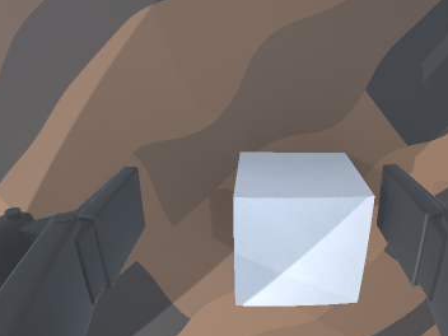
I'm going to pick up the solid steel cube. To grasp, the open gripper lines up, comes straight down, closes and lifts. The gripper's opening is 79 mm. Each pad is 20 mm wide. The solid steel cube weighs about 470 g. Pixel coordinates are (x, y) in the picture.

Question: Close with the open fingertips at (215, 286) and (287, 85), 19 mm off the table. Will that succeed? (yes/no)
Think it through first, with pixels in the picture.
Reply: Way in: clear.
The fingers overlap it by 20 mm from their tips.
Width at the pads: 41 mm
Once gripped, the pads press on it about 5° from head-on.
Weight: about 470 g
Center of mass: (295, 224), 17 mm horizontally from the middle of where it's gripped
The pads can hold that.
Answer: yes
